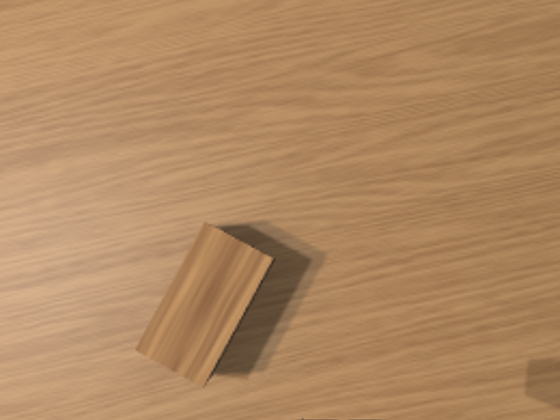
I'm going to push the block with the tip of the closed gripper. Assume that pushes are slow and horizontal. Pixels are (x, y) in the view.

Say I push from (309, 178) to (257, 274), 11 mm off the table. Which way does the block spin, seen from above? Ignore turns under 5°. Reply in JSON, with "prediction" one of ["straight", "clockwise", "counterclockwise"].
{"prediction": "clockwise"}
